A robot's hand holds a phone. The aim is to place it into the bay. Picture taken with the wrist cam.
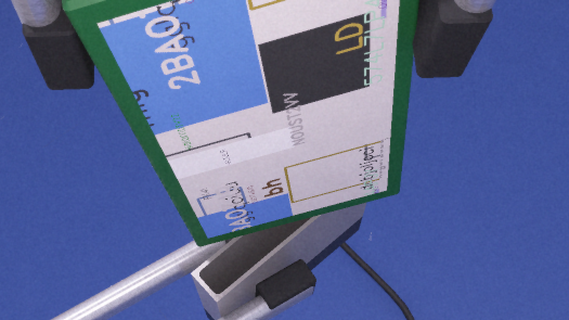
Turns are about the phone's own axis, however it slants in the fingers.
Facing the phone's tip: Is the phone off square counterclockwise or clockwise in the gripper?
clockwise
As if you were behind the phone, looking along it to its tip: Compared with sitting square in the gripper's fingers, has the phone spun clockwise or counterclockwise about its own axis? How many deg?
counterclockwise, 10 deg
